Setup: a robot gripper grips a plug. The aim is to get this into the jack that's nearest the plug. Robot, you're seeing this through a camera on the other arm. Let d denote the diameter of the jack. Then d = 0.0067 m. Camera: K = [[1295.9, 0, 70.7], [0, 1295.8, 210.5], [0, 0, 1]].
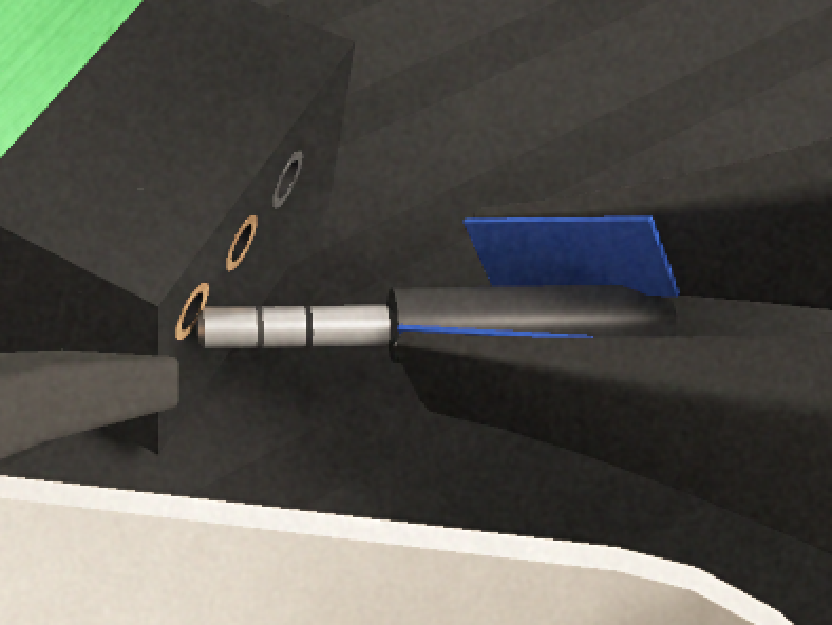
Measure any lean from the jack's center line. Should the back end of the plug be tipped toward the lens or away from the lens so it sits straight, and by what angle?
Toward the lens, 17°
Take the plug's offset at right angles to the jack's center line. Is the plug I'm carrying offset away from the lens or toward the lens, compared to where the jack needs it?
It's offset away from the lens.
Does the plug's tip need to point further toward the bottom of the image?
No
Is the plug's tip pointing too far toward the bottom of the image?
Yes
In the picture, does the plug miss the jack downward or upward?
It misses downward in the picture.
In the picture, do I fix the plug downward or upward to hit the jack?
Fix it upward in the picture.
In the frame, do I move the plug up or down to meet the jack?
up
